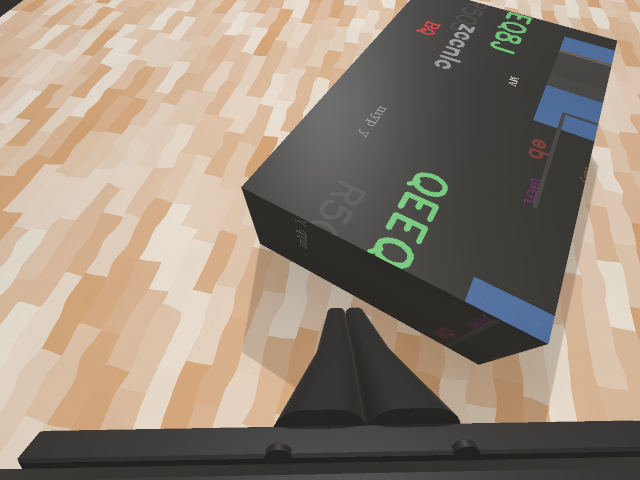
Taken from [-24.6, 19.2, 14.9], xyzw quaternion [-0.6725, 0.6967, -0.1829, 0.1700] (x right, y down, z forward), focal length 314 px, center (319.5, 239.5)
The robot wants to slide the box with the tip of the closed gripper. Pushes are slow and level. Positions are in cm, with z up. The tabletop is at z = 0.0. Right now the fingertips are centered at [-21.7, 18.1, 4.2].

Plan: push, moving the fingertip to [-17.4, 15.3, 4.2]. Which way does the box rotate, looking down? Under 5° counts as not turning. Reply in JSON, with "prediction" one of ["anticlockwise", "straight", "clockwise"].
{"prediction": "straight"}
